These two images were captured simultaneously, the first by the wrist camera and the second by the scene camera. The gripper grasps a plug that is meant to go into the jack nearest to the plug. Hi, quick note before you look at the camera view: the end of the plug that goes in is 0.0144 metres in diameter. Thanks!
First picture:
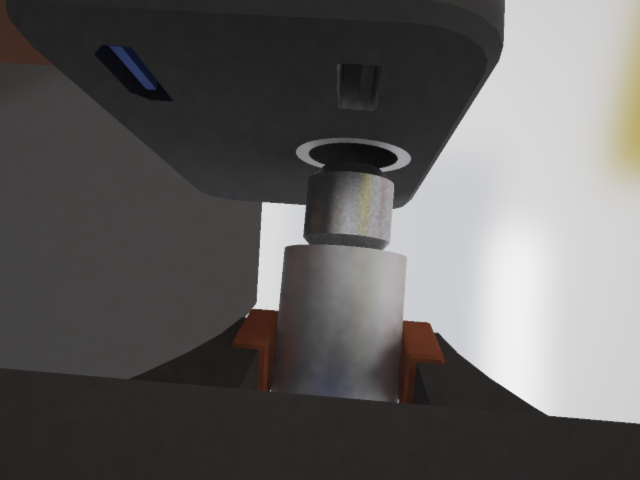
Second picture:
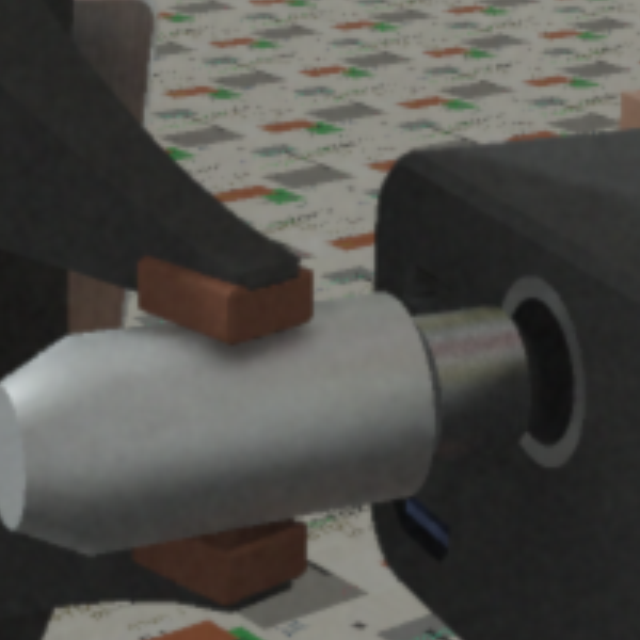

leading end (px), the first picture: x=351, y=170
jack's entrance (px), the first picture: x=353, y=156
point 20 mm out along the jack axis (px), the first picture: x=344, y=275
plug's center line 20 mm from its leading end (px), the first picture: x=342, y=290
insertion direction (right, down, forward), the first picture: [0.08, -0.99, 0.13]
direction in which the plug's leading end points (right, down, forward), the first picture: [0.09, -0.99, 0.13]
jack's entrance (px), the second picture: x=539, y=371
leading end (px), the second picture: x=517, y=373
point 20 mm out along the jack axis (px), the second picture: x=360, y=399
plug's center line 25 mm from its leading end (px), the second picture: x=288, y=410
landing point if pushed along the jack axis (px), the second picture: x=538, y=370
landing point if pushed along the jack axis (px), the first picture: x=353, y=156
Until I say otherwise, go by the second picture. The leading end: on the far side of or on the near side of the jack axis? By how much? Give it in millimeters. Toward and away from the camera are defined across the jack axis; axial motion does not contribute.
far side, 0.2 mm
